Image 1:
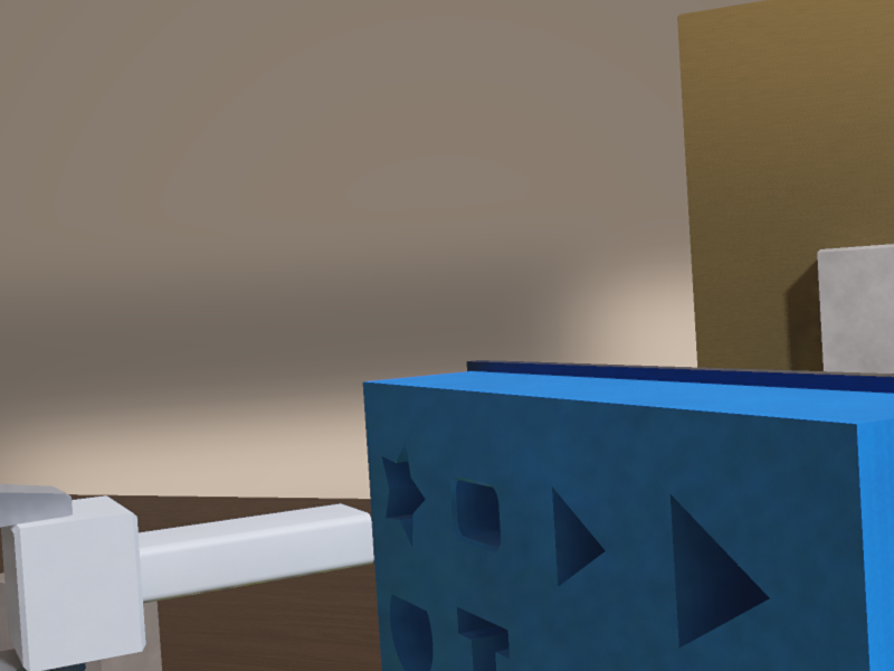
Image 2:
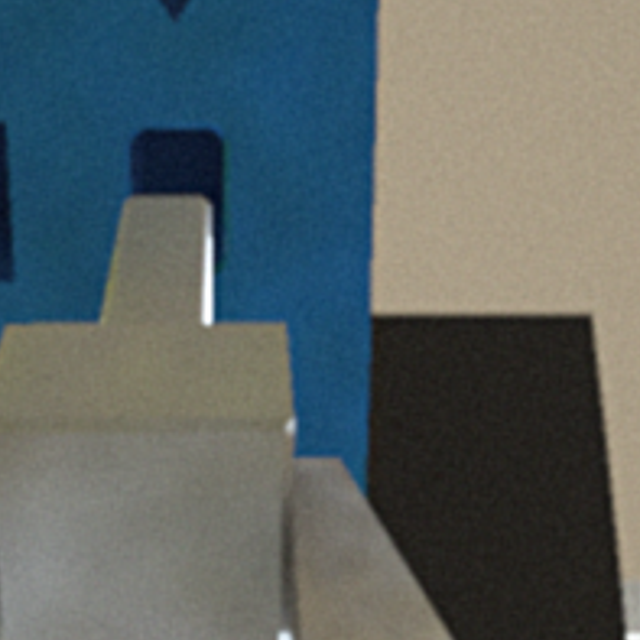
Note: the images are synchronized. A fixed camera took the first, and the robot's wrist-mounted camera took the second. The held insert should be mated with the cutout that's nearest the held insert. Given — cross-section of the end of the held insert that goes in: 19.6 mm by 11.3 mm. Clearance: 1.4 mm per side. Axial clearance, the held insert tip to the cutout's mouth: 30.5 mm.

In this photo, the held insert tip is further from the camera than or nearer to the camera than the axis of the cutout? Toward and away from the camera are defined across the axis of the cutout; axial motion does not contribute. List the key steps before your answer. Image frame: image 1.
Image 1: tip at (355, 533), cutout at (474, 513)
Image 2: tip at (167, 266), cutout at (177, 201)
Let g be the gap along the axis, d the offset away from image 1's camera, and s the offset downward in image 1
s ≈ 0.1 mm
In image 1 it looks 27.6 mm out along the axis: 0.89 g + 0.46 d = 27.6
In image 2 it looks 8.7 mm out along the axis: 0.31 g - 0.9 d + 0.31 s = 8.7
Solving: g = 30.6 mm, d = 0.9 mm
Answer: further

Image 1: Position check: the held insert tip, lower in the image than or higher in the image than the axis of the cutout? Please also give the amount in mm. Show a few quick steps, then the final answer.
Tip at (355, 533), cutout at (474, 513)
Gap along the axis ≈ 30.5 mm
Pushed straight in, it lands at (472, 514)
Its miss has a component of 0.4 px toward the bottom of the picture
Scale that way ≈ 4.22 px/mm
Offset = 0.4 / 4.22 = 0.1 mm
Answer: lower, 0.1 mm

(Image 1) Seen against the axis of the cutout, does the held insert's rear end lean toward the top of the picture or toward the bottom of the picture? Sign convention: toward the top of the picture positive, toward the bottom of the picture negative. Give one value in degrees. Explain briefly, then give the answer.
Tip at (355, 533)
50 mm back along its center line: (133, 568)
If it were straight, that would be at (133, 568)
The difference has a component of 0.6 px toward the top of the picture
At about 4.87 px/mm, that's 0.6 / 4.87 = 0.1 mm
Its rear end leans asin(0.1 / 50) = 0° that way
Answer: 0
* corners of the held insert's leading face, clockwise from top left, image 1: (338, 502), (370, 514), (374, 565), (341, 550)
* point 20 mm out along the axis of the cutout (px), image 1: (398, 525)
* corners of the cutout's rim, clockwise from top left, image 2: (129, 130), (224, 129), (225, 270), (132, 271)
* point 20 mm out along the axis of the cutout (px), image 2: (172, 246)
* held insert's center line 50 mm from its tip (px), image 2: (150, 438)
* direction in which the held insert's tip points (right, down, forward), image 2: [-0.01, -0.41, 0.91]
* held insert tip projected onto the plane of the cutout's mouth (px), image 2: (175, 195)
